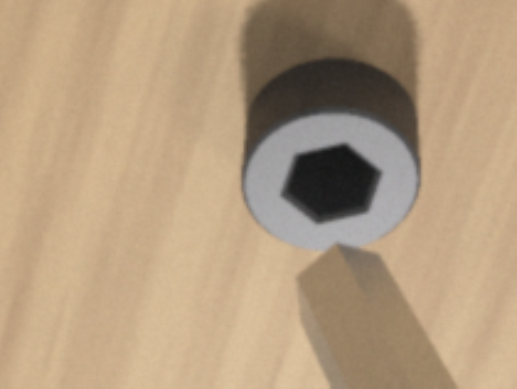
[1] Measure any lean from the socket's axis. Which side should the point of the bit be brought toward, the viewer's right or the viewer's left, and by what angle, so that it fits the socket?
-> The viewer's right, 15.6°
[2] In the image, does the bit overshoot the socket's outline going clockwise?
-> No.
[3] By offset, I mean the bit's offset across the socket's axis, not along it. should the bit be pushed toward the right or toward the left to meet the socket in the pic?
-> toward the left
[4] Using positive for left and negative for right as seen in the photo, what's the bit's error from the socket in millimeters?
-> -0.7 mm
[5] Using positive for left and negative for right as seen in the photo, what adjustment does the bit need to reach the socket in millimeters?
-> +0.7 mm
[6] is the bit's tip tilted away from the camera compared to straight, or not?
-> yes
